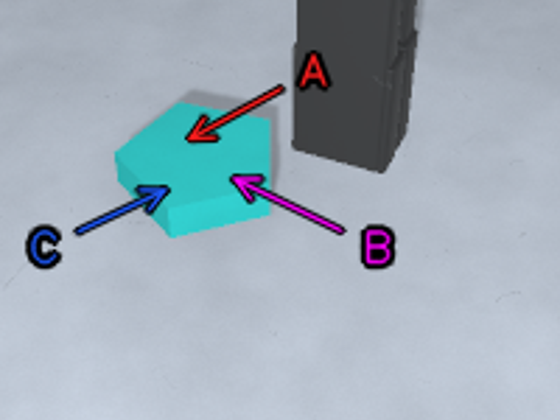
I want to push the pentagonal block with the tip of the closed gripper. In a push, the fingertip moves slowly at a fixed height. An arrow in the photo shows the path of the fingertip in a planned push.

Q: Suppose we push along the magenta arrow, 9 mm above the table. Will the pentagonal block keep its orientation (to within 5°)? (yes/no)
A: yes
